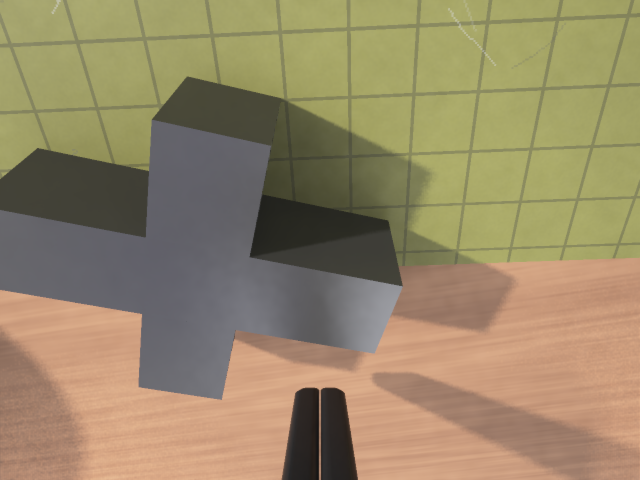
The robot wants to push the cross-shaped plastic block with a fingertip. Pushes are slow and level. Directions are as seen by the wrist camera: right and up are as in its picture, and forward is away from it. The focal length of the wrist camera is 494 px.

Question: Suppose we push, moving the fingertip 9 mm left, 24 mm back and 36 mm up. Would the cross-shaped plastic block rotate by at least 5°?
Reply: Yes

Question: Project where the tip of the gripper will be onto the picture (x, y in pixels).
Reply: (278, 261)

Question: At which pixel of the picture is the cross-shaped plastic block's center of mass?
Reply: (205, 250)

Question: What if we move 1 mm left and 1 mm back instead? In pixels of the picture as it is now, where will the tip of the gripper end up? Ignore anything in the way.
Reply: (315, 393)
